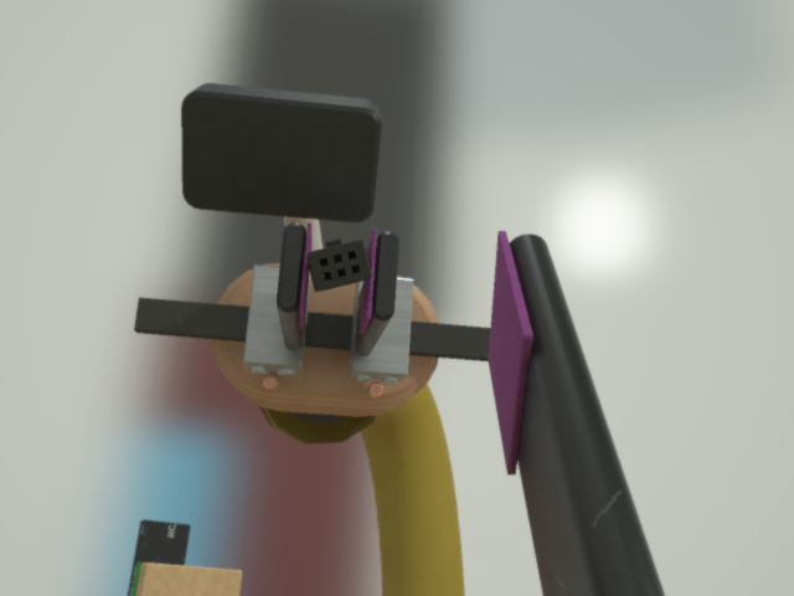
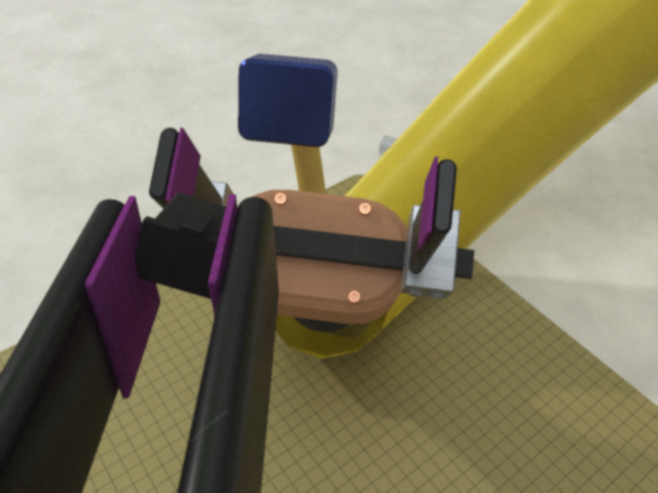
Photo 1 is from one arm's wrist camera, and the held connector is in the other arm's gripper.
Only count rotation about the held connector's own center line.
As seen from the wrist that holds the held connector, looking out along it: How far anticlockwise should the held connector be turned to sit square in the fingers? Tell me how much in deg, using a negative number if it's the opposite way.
+19
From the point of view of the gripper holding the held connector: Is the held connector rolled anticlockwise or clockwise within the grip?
Clockwise
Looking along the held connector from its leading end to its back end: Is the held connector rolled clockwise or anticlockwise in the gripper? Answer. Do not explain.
Anticlockwise
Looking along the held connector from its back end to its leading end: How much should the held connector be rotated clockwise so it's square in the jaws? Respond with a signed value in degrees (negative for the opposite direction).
-19
